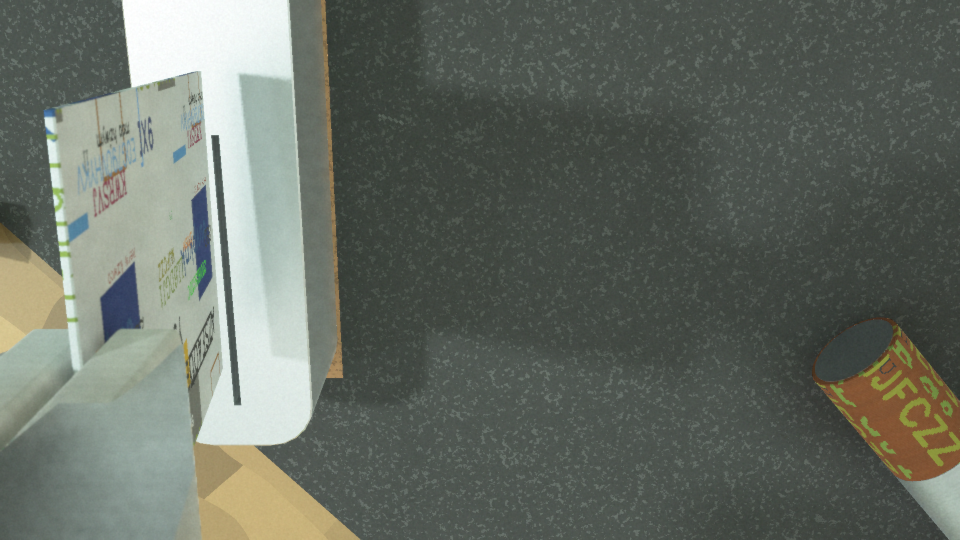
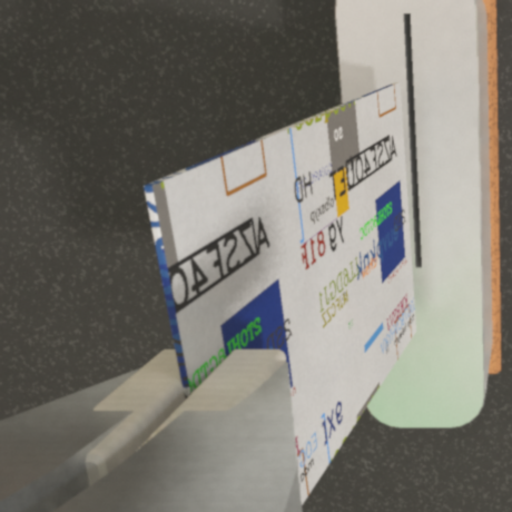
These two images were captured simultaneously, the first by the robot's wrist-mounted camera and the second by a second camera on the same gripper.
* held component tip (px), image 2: (406, 213)
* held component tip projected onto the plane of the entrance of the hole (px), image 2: (413, 204)
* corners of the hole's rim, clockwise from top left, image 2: (403, 17), (410, 17), (421, 263), (415, 263)
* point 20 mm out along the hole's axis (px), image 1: (197, 312)
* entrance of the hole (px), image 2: (413, 146)
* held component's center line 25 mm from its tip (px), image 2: (368, 251)
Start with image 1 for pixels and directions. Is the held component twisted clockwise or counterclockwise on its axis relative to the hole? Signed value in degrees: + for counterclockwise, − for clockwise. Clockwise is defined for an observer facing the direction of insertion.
0
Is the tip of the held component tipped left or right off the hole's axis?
left
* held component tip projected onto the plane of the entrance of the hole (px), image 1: (224, 211)
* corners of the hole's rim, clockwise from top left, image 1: (211, 139), (219, 139), (241, 401), (233, 401)
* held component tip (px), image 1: (210, 225)
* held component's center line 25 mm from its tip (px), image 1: (187, 256)
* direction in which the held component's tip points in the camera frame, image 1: [-0.13, -0.24, 0.96]
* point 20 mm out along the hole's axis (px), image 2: (398, 160)
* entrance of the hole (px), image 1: (226, 276)
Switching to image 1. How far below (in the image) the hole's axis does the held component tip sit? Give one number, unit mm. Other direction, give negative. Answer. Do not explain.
-12.8
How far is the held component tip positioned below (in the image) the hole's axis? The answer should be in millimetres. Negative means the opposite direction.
-12.8
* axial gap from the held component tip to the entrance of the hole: 9.8 mm
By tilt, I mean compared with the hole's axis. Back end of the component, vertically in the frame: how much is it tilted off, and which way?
4°, up
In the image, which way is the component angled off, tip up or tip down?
Tip down
